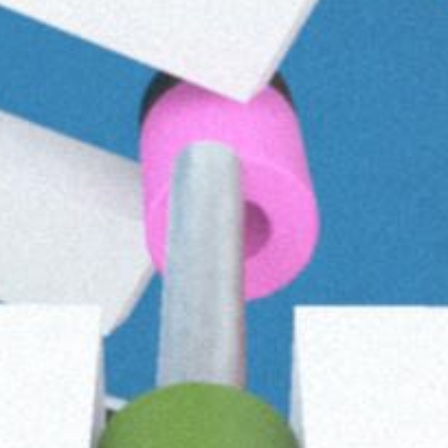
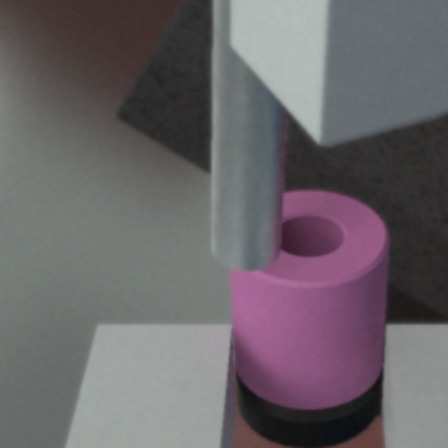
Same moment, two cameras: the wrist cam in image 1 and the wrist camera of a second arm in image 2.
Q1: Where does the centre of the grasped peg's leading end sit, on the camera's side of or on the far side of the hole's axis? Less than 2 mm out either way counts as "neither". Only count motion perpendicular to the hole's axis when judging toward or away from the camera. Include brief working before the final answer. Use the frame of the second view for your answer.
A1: The second view: tip at [245, 248], hole at [308, 233]
The first view: tip at [208, 172], hole at [232, 233]
Let g be the gap along the axis, d the offset away from the second view's camera, and s the offset to the right in the second view
s ≈ -6.0 mm
In the second view it looks -1.4 mm out along the axis: 0.8 g + 0.59 d + 0.02 s = -1.4
In the first view it looks -1.4 mm across the axis (right is positive): 0.84 d - 0.55 s = -1.4
Solving: g = 2.5 mm, d = -5.6 mm
So: camera's side

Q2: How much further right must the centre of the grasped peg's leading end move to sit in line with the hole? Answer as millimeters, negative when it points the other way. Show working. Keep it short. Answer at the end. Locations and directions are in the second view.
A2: Tip at [245, 248], hole at [308, 233]
Gap along the axis ≈ 2.6 mm
Pushed straight in, it lands at [246, 270]
Its miss has a component of 62.9 px left
Scale that way ≈ 10.42 px/mm
Offset = 62.9 / 10.42 = 6.0 mm
So: 6.0

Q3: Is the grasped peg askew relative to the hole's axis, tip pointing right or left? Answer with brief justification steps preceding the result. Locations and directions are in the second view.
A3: Tip at [245, 248]
10 mm back along its center line: [248, 161]
If it were straight, that would be at [242, 157]
The difference has a component of 6.8 px right
At about 11.48 px/mm, that's 6.8 / 11.48 = 0.6 mm
Its rear end leans asin(0.6 / 10) = 3° that way, so its tip points left
So: left

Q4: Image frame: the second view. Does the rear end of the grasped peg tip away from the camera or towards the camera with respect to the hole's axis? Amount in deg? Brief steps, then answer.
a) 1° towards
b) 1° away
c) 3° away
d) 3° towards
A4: If it were straight, the grasped peg would be seen about 53° from end-on
It's seen about 50° from end-on
Its rear end leans 53 - 50 = 3° towards the camera, so its tip points away from the camera
So: d
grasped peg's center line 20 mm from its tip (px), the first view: [203, 311]
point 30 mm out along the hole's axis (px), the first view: [261, 446]
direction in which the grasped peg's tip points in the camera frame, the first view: [0.01, -0.58, 0.81]
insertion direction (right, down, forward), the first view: [-0.07, -0.56, 0.83]
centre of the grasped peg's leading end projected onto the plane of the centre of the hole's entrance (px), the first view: [206, 157]

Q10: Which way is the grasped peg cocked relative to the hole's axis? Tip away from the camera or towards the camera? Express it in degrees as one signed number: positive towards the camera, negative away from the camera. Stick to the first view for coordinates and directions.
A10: 1
